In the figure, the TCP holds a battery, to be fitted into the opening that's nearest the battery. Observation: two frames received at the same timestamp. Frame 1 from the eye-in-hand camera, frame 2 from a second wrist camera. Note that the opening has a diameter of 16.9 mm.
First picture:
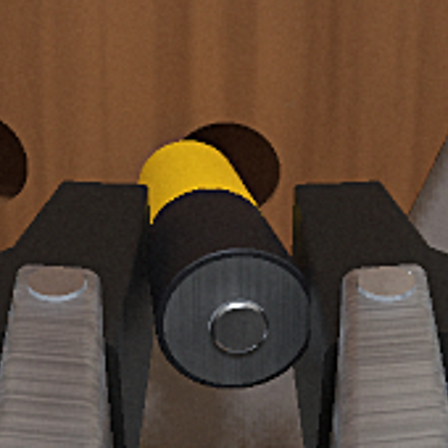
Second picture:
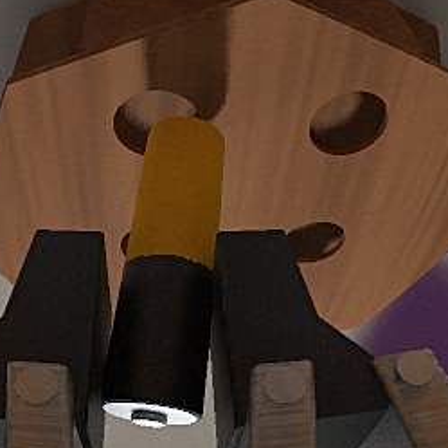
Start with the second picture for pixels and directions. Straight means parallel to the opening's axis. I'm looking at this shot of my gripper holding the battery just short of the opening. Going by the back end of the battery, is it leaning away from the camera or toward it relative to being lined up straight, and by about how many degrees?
Away from the camera, 7°
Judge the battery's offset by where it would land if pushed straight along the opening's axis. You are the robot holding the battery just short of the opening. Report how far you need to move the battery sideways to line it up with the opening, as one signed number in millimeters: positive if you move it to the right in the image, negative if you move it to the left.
-5.5 mm
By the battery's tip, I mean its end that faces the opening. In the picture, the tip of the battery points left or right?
right
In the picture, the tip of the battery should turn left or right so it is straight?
left
